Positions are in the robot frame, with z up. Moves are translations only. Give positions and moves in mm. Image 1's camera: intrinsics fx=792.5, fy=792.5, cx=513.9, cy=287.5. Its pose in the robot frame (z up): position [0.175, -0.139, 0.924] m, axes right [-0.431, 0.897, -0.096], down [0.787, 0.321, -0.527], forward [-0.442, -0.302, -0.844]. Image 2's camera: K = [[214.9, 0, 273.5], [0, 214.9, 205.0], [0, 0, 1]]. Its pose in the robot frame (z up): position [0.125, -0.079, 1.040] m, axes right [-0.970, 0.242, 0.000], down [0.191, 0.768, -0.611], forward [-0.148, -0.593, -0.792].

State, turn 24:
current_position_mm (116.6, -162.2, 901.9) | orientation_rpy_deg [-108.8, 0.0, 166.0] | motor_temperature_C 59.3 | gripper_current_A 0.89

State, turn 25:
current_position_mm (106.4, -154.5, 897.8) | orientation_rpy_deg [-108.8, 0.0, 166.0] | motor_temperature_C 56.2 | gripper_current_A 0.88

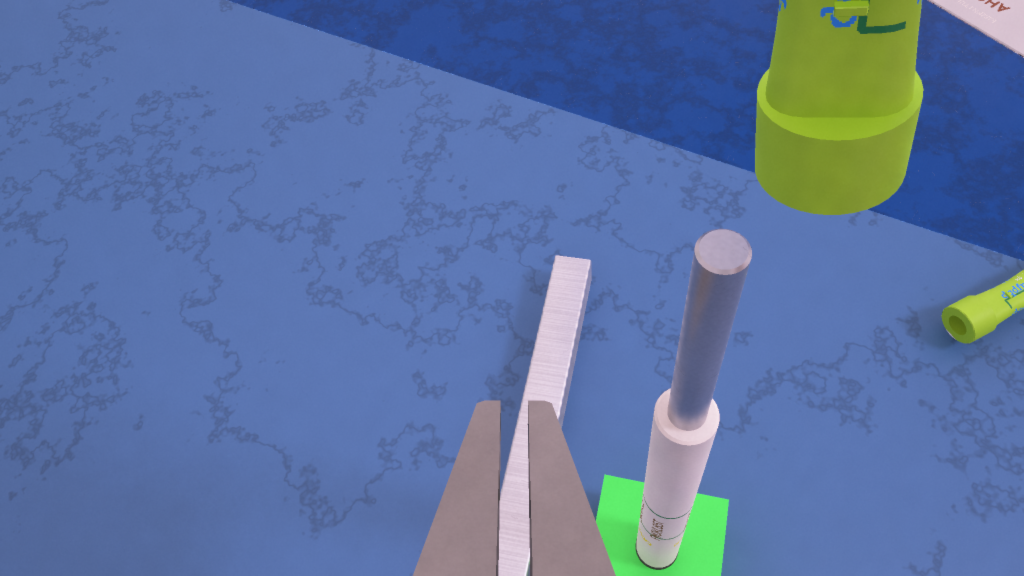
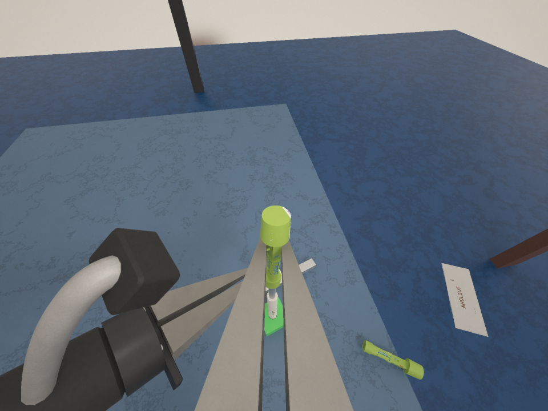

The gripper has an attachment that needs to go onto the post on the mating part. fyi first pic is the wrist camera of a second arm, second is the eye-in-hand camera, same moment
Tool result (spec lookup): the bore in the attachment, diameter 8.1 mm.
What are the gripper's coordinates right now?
(106.4, -154.5, 897.8)

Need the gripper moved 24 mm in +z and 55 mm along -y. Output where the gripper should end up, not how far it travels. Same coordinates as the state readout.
(106.4, -209.5, 921.8)

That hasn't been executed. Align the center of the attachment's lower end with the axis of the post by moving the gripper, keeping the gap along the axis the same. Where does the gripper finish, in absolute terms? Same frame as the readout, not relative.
(104.2, -163.7, 897.8)
